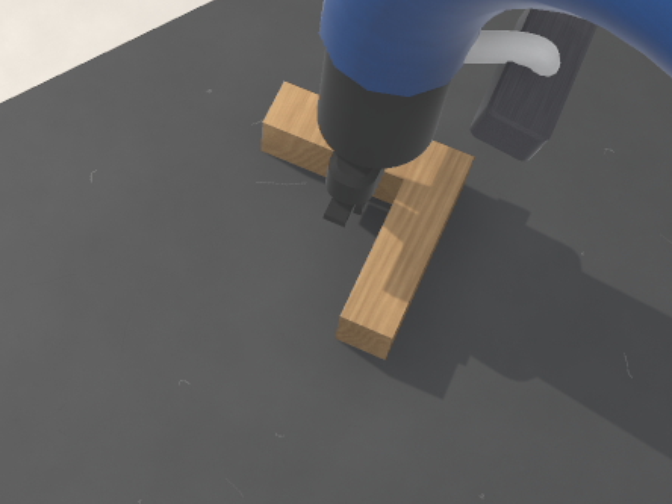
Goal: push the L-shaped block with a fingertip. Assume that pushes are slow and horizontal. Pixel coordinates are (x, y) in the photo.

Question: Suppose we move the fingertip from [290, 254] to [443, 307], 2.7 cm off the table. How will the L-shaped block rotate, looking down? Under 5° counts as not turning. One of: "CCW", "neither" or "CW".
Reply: CCW

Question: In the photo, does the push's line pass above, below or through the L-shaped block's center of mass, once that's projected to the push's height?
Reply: Below it

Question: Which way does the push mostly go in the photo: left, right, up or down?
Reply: right
